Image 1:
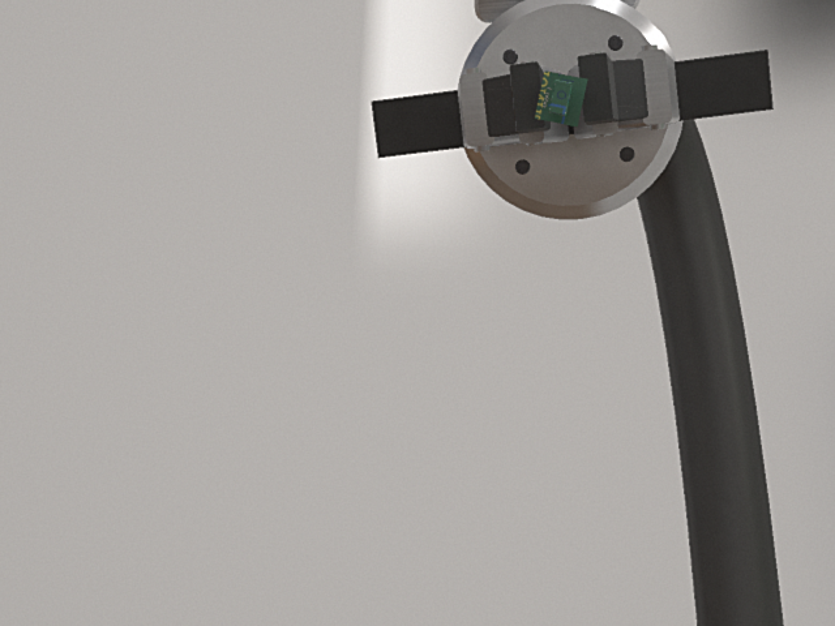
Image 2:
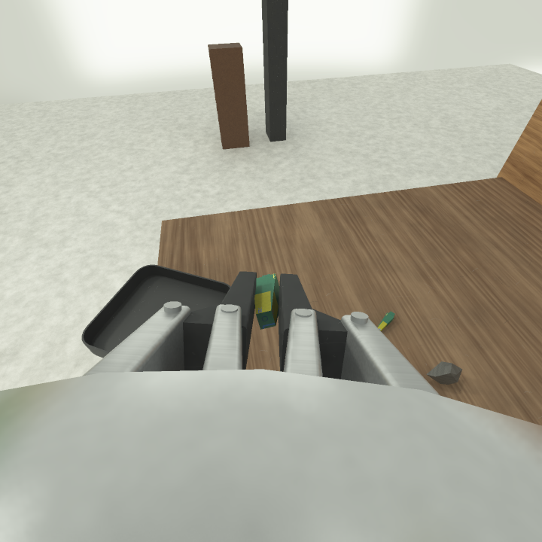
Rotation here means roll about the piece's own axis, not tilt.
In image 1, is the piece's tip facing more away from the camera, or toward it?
Toward
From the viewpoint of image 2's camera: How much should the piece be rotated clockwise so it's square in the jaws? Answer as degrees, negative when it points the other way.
+18
